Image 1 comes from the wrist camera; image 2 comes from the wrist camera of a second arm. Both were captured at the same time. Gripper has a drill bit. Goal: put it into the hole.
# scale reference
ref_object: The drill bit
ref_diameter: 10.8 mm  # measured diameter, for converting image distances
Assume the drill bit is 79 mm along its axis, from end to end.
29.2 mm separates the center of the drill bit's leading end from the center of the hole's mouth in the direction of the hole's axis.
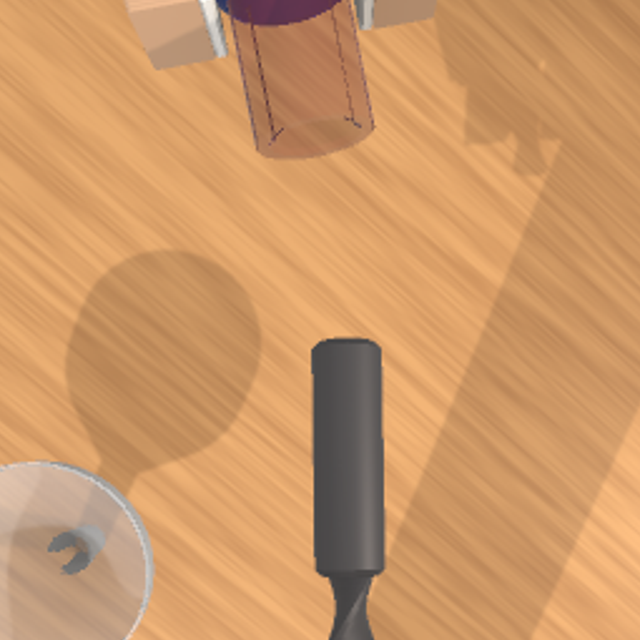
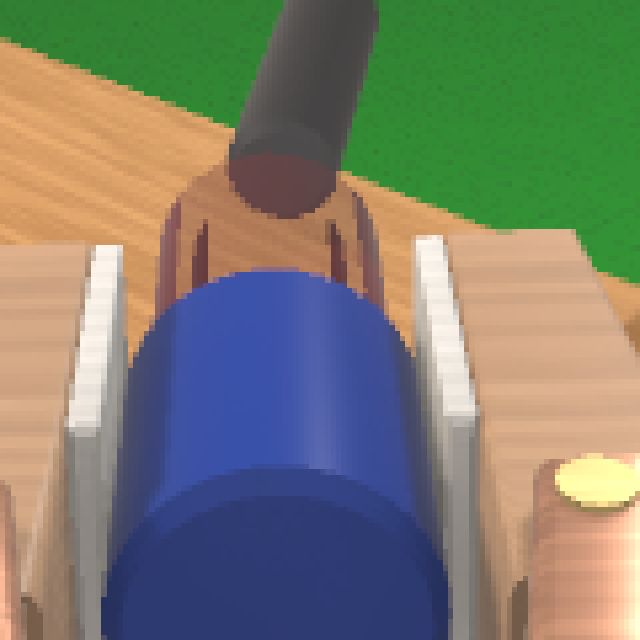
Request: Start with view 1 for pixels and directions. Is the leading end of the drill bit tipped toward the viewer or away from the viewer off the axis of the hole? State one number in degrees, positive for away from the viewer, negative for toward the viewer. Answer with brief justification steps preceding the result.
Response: If it were straight, the drill bit would be seen about 84° from end-on
It's seen about 79° from end-on
Its tail end leans 84 - 79 = 5° toward the viewer, so its leading end points away from the viewer
Final answer: +5
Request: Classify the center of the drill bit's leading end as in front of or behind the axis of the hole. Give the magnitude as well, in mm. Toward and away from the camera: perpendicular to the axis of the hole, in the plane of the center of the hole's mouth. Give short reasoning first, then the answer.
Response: View 1: leading end at (346, 342), hole at (315, 138)
View 2: leading end at (279, 174), hole at (268, 253)
Let g be the gap along the axis, d the offset away from view 1's camera, and s the offset to the right in view 1
s ≈ -1.4 mm
In view 1 it looks 29.9 mm out along the axis: 0.95 g + 0.31 d = 29.9
In view 2 it looks 7.3 mm out along the axis: 0.46 g - 0.89 d + 0.03 s = 7.3
Solving: g = 29.2 mm, d = 6.9 mm
Final answer: 6.9 mm behind
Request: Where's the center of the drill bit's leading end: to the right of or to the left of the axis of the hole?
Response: Left
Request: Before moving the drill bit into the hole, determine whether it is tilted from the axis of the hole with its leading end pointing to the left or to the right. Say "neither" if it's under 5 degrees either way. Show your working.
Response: Leading end at (346, 342)
30 mm back along its center line: (349, 538)
If it were straight, that would be at (384, 533)
The difference has a component of 34.7 px to the left
At about 6.52 px/mm, that's 34.7 / 6.52 = 5.3 mm
Its tail end leans asin(5.3 / 30) = 10° that way, so its leading end points to the right
Final answer: Right
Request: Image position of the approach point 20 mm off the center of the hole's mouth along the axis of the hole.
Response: (342, 273)
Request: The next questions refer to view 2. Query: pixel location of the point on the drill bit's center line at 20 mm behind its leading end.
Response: (311, 78)
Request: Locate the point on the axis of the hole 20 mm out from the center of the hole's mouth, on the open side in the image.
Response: (266, 148)
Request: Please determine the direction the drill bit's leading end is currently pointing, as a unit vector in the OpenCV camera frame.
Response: [-0.15, 0.35, -0.93]
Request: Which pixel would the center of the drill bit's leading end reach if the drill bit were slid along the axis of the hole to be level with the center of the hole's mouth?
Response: (285, 330)
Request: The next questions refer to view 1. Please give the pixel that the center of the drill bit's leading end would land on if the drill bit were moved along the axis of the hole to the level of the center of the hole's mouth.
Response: (309, 154)
